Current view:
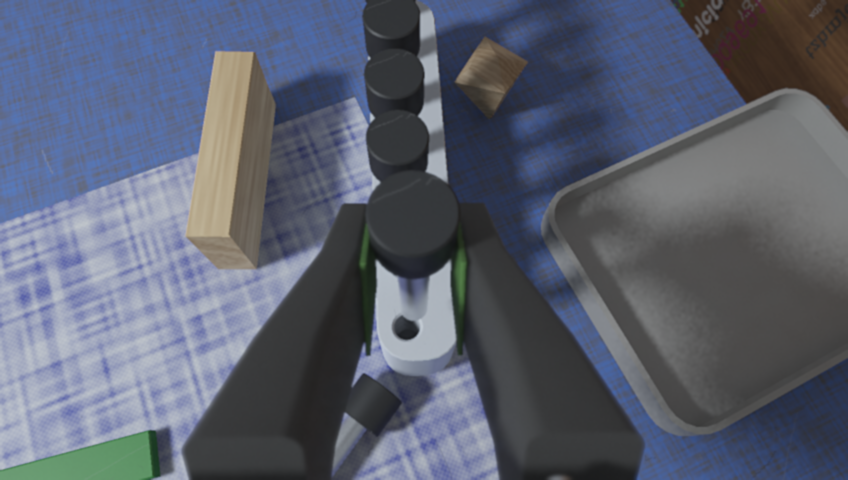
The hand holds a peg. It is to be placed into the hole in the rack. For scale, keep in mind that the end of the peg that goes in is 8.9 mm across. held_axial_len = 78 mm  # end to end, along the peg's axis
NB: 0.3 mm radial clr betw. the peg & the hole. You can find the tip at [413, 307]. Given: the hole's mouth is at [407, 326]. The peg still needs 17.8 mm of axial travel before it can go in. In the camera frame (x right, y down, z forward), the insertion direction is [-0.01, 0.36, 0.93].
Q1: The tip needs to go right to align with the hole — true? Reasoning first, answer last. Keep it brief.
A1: Tip at [413, 307], hole at [407, 326]
Gap along the axis ≈ 17.8 mm
Pushed straight in, it lands at [414, 320]
Its miss has a component of 6.8 px right
Scale that way ≈ 2.84 px/mm
Offset = 6.8 / 2.84 = 2.4 mm
Answer: no
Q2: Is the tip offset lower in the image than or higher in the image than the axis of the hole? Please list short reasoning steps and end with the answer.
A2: Tip at [413, 307], hole at [407, 326]
Gap along the axis ≈ 17.8 mm
Pushed straight in, it lands at [414, 320]
Its miss has a component of 6.5 px up in the image
Scale that way ≈ 2.8 px/mm
Offset = 6.5 / 2.8 = 2.3 mm
Answer: higher
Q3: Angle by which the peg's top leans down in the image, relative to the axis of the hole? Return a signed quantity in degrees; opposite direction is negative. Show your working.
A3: Tip at [413, 307]
50 mm back along its center line: [413, 256]
If it were straight, that would be at [413, 255]
The difference has a component of 1.6 px down in the image
At about 3.86 px/mm, that's 1.6 / 3.86 = 0.4 mm
Its top leans asin(0.4 / 50) = 0° that way
Answer: 0
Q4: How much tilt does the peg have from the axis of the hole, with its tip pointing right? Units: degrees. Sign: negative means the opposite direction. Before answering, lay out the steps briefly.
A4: Tip at [413, 307]
50 mm back along its center line: [413, 256]
If it were straight, that would be at [413, 255]
The difference has a component of 0.0 px left
At about 4.1 px/mm, that's 0.0 / 4.1 = 0.0 mm
Its top leans asin(0.0 / 50) = 0° that way
Answer: 0
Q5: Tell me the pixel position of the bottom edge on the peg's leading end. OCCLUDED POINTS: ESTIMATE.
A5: [413, 320]
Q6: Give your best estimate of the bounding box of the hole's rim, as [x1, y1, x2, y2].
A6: [393, 313, 420, 339]
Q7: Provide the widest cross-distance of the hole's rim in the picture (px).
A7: 27 px
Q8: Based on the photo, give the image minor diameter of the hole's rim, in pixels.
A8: 26 px
